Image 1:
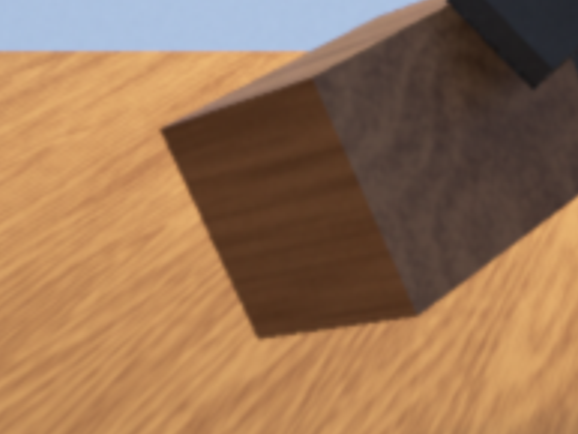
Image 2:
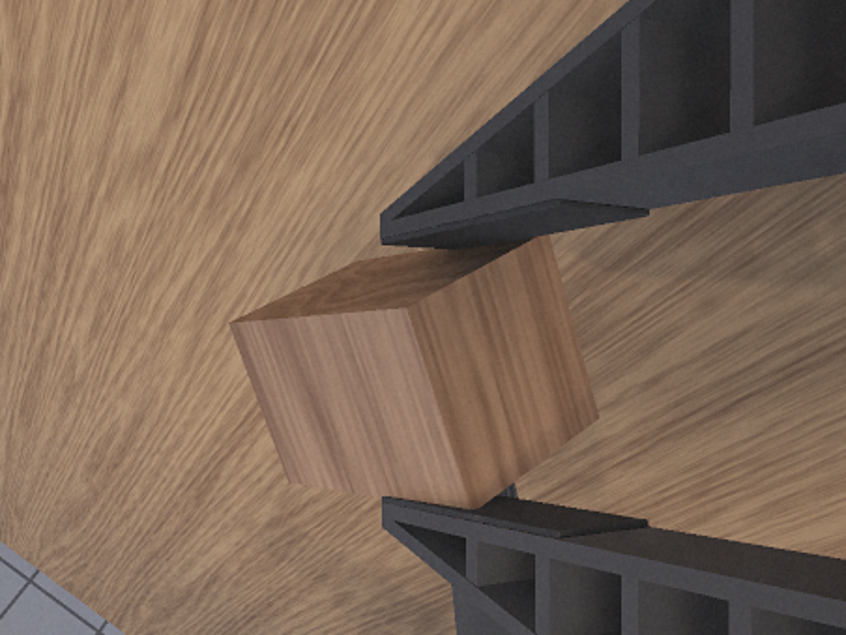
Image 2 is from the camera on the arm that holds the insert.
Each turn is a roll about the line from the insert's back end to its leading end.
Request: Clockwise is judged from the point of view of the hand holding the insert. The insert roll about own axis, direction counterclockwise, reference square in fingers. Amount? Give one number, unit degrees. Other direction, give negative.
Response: 24

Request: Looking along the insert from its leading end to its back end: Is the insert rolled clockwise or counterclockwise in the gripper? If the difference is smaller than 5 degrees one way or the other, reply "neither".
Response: clockwise

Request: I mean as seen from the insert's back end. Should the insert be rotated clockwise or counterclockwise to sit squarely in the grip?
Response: clockwise

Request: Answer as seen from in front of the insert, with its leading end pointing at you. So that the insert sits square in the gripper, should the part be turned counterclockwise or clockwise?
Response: counterclockwise
